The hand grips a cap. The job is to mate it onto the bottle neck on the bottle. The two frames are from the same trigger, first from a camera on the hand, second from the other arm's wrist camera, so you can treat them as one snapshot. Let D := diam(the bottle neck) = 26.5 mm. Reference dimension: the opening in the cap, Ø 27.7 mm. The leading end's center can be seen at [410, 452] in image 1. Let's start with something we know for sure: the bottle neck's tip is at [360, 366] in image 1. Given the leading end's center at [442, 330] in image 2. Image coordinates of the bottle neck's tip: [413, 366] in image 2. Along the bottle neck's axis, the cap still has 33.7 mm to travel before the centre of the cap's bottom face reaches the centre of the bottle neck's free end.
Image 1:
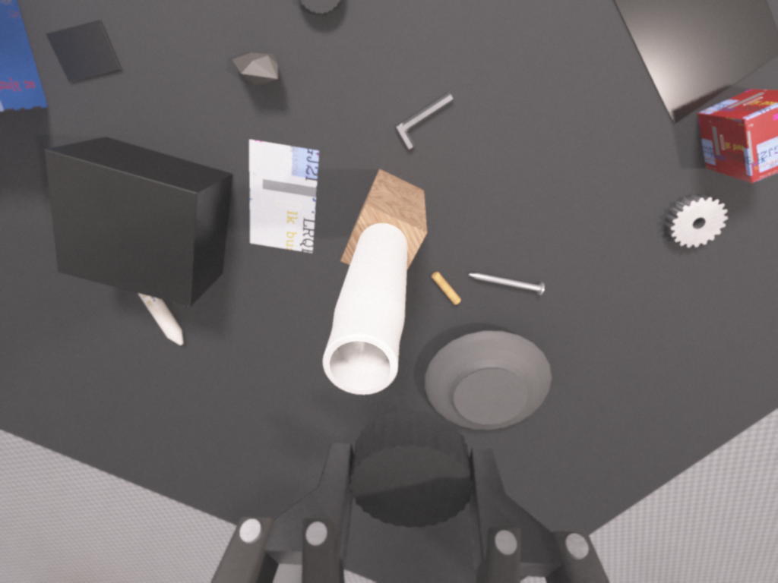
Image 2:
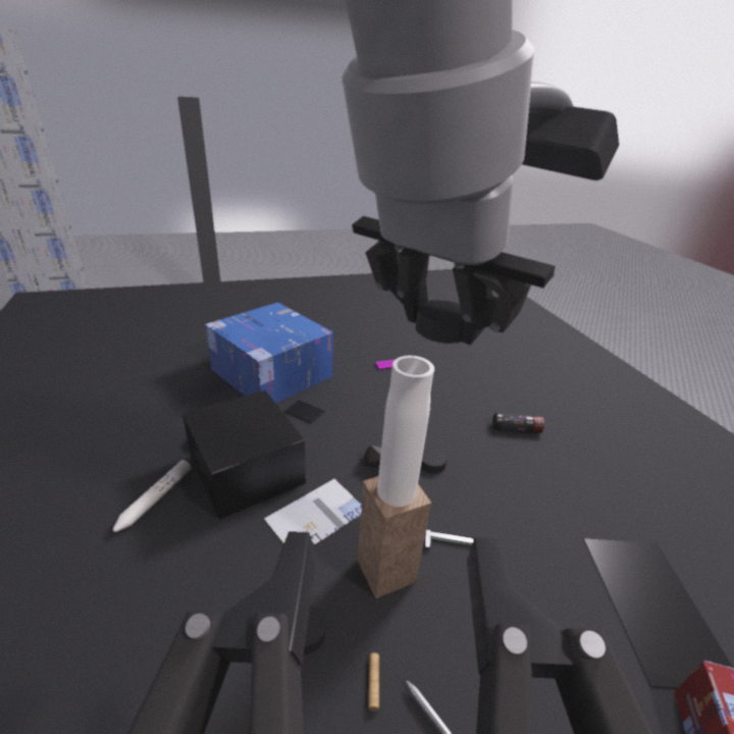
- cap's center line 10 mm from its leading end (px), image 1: [410, 482]
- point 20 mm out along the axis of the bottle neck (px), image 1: [352, 406]
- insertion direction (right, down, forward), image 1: [0.06, -0.46, 0.88]
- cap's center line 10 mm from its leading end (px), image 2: [445, 314]
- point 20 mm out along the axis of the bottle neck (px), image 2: [416, 338]
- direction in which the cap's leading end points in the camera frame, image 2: [-0.07, 0.85, 0.53]
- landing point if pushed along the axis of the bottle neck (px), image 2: [434, 379]
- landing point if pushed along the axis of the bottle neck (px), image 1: [411, 375]
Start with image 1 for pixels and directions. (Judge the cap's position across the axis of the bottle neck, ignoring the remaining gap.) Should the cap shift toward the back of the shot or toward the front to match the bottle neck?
Toward the front
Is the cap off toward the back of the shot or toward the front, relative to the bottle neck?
Toward the back
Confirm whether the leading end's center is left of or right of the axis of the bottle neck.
right
